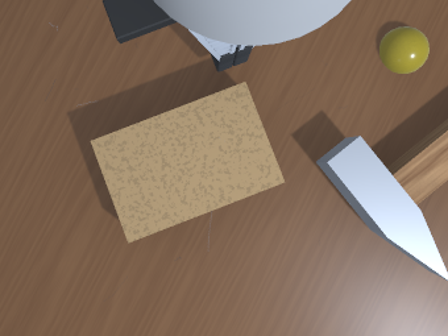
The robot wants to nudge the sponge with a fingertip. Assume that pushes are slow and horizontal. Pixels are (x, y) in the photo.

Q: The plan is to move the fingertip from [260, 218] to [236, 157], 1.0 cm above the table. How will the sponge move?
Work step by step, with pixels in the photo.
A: In the photo, it goes mostly up.
The center of mass is at [188, 161].
The push's line passes right of the center of mass.
Pushing up, right of the center of mass, turns it counterclockwise.
Answer: It slides, and turns counterclockwise by about 20° (seen from above).
